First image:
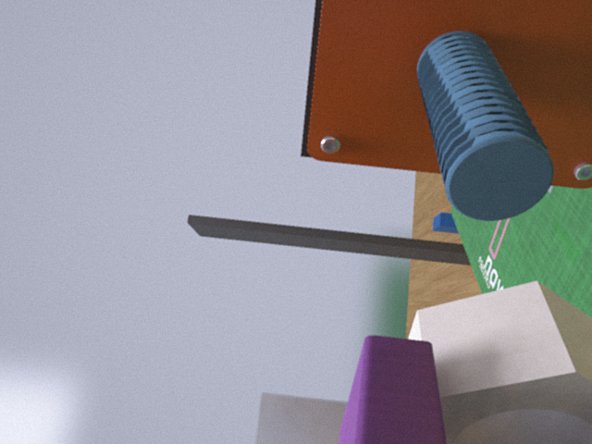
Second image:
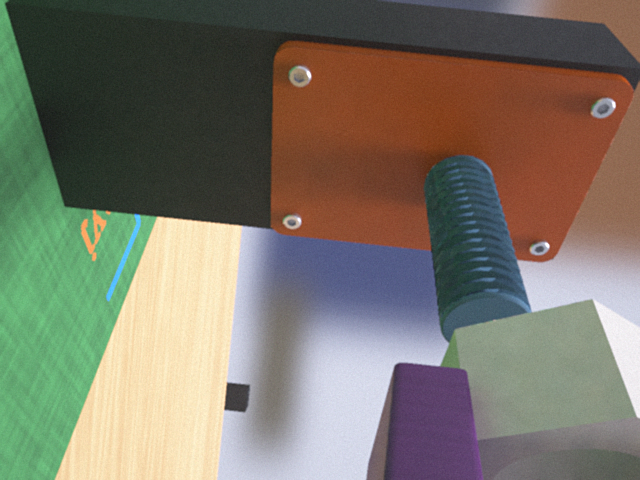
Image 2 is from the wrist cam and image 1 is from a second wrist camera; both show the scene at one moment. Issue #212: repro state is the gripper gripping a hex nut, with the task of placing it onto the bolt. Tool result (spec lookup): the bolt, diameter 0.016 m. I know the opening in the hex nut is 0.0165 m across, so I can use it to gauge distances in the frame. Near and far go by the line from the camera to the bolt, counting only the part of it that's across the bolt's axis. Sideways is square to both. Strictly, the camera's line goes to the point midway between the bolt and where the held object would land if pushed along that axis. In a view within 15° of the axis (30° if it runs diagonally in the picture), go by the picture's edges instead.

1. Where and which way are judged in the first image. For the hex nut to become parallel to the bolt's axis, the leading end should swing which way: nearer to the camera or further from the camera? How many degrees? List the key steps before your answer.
Leading end at (497, 357)
10 mm back along its center line: (516, 422)
If it were straight, that would be at (516, 425)
The difference has a component of 2.8 px nearer to the camera
At about 4.28 px/mm, that's 2.8 / 4.28 = 0.7 mm
Its tail end leans asin(0.7 / 10) = 4° that way, so its leading end points further from the camera
Answer: Nearer, 4°
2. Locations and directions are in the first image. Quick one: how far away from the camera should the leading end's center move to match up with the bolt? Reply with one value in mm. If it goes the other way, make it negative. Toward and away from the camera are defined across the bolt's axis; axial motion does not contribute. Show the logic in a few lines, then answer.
The first image: leading end at (497, 357), bolt at (499, 183)
The second image: leading end at (542, 372), bolt at (486, 327)
Let g be the gap along the axis, d the offset away from the first image's camera, and s the offset to the right in the first image
s ≈ -7.5 mm
In the first image it looks 22.5 mm out along the axis: 0.62 g + 0.78 d + 0.06 s = 22.5
In the second image it looks 6.4 mm out along the axis: 0.77 g - 0.63 d + 0.09 s = 6.4
Solving: g = 20.2 mm, d = 13.4 mm
Answer: -13.4
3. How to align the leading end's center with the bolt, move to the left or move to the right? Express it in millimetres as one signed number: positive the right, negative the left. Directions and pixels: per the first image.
7.5
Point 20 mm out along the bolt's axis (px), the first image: (538, 281)
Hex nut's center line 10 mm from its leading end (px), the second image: (562, 450)
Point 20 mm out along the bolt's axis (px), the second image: (507, 434)
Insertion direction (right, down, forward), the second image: [0.08, -0.65, 0.76]
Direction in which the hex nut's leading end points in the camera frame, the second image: [0.06, -0.70, 0.71]
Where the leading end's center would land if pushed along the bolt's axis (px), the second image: (512, 262)
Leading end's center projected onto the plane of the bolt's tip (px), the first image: (470, 256)
